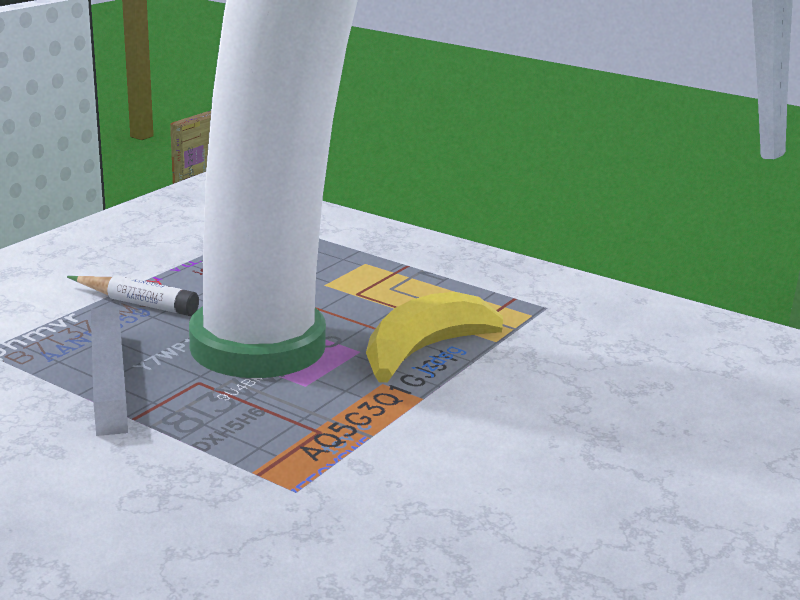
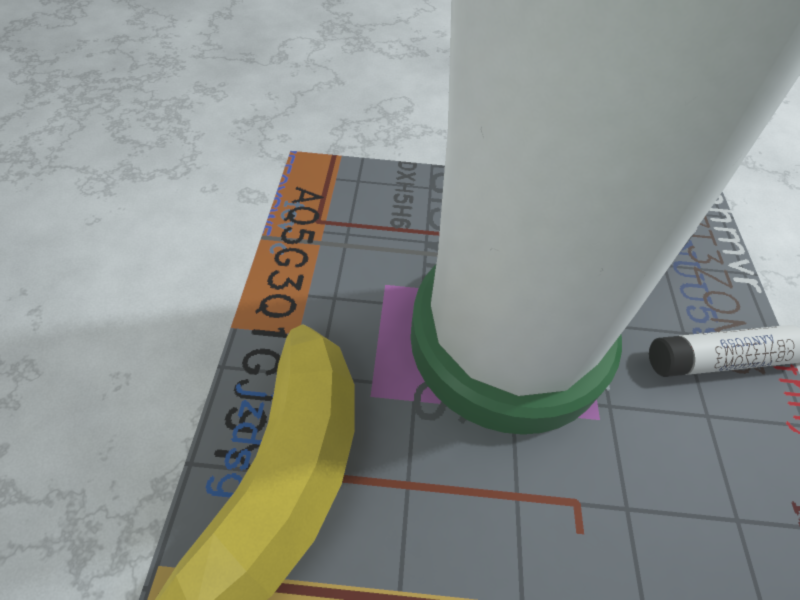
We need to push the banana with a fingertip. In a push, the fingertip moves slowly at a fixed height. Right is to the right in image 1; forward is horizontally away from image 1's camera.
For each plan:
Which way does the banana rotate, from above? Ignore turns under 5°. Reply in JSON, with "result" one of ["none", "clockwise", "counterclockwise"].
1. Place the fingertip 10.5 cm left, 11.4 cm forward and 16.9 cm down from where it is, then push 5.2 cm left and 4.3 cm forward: {"result": "counterclockwise"}
